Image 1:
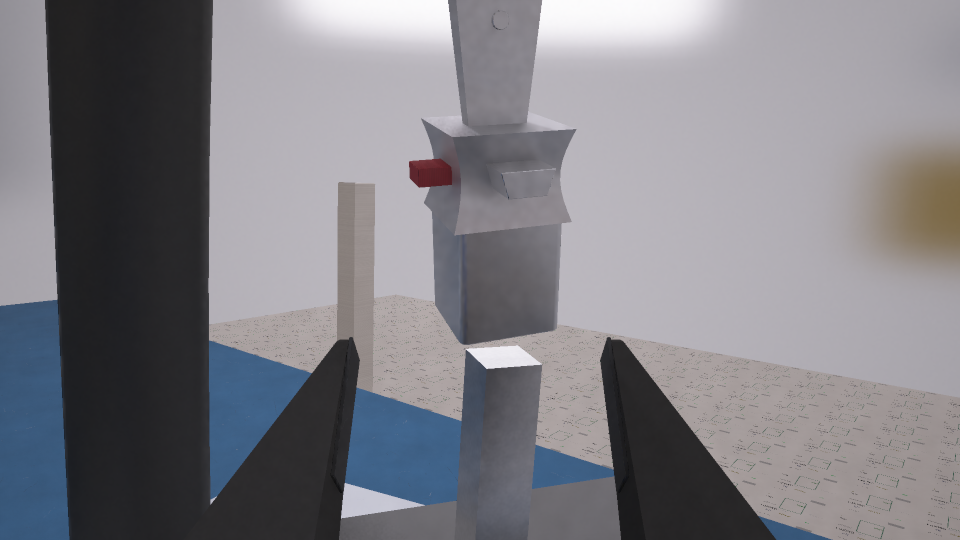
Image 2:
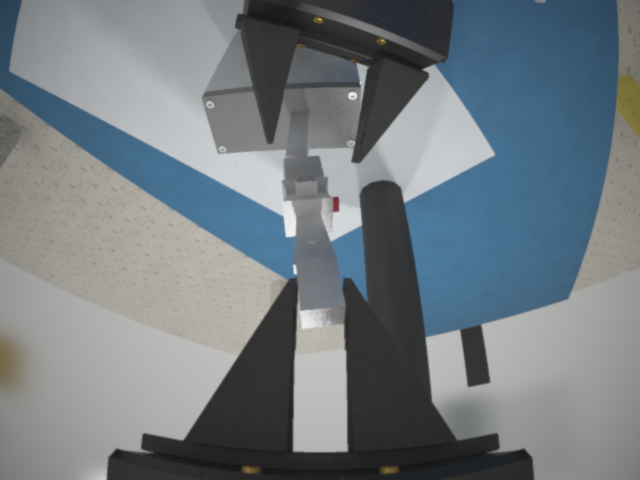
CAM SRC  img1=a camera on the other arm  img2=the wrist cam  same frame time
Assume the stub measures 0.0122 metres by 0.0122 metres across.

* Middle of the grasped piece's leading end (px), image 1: [493, 316]
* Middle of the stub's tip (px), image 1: [503, 356]
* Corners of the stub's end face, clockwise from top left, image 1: [465, 348], [517, 345], [542, 364], [486, 368]
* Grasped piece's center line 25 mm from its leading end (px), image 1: [494, 196]
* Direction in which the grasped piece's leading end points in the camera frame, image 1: [0.00, 0.93, 0.37]
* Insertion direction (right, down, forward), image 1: [-0.06, 0.98, 0.20]
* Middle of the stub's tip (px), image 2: [297, 163]
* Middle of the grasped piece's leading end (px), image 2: [302, 172]
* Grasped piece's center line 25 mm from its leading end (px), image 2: [306, 199]
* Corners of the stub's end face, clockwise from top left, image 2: [285, 155], [307, 154], [308, 171], [287, 172]
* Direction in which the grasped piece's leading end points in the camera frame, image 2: [-0.12, -0.70, 0.70]
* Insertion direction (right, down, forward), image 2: [0.00, -0.81, 0.59]
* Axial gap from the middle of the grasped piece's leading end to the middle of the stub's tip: 9.2 mm
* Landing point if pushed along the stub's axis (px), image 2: [302, 161]
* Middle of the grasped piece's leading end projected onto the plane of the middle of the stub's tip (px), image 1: [490, 359]
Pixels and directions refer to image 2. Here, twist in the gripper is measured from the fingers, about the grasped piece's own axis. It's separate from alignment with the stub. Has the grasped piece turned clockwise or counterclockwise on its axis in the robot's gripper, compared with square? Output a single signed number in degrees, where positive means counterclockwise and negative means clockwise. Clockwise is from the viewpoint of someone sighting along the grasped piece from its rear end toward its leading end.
1
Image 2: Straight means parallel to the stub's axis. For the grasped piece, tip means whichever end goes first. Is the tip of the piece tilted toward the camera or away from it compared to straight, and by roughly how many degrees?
Away from the camera, 9°
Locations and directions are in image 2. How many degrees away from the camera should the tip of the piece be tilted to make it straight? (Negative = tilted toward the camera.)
-9°
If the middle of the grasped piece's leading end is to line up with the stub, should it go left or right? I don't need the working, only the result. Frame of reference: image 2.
Left
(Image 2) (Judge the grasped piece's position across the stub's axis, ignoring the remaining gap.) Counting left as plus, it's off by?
-3.1 mm
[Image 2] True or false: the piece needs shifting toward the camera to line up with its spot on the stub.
False
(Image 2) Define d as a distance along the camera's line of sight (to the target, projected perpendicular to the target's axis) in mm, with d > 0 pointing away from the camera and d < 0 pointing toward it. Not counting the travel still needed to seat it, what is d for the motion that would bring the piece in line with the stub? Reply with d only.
1.8
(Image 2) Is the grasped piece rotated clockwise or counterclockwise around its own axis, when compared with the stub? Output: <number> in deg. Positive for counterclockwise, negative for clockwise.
-2
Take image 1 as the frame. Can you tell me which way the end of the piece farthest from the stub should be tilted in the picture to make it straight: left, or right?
Right
